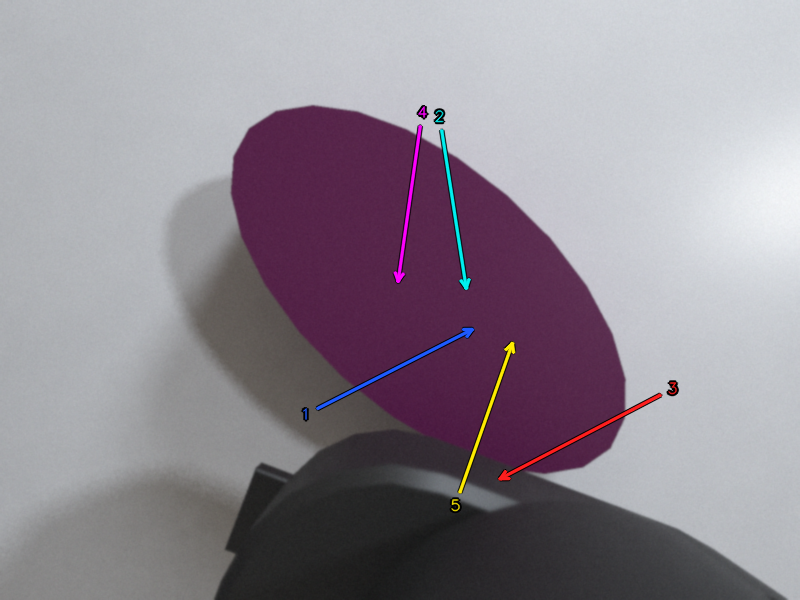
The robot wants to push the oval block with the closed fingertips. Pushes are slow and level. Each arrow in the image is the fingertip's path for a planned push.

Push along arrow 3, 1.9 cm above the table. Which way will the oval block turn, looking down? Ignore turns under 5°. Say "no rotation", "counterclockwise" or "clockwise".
clockwise
